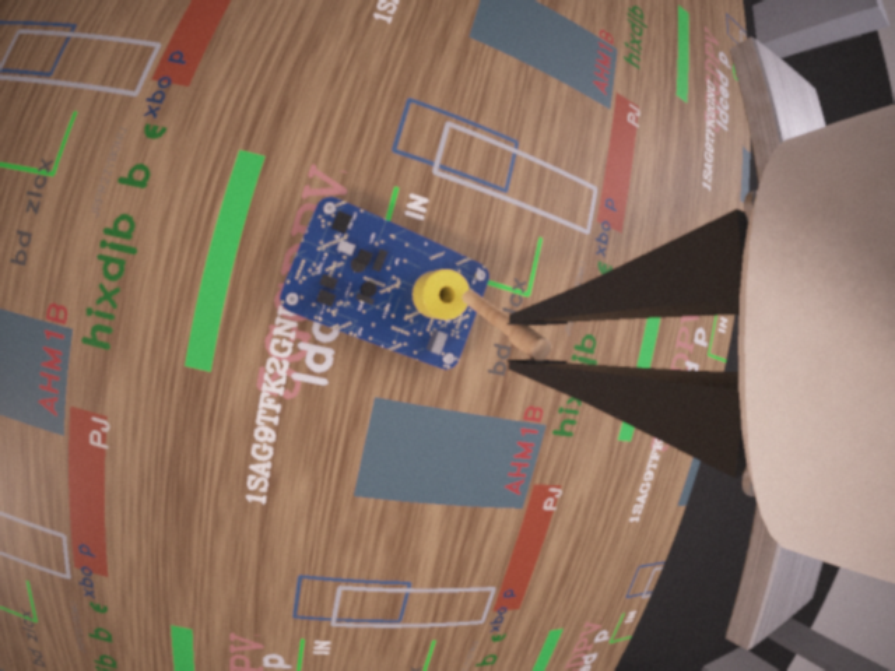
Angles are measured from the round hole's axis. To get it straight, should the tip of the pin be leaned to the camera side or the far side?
Lean it 5° to the far side.
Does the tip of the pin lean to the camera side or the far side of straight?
It leans to the camera side, by 5°.
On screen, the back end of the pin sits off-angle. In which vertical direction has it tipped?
Down
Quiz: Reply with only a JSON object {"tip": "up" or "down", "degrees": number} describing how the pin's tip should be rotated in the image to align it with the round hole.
{"tip": "down", "degrees": 18}
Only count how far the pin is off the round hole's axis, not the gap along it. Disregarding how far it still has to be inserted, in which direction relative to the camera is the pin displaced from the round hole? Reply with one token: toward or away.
away
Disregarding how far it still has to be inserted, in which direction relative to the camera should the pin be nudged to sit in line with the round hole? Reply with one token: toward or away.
toward
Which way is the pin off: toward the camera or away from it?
Away from the camera, 8.8 mm.
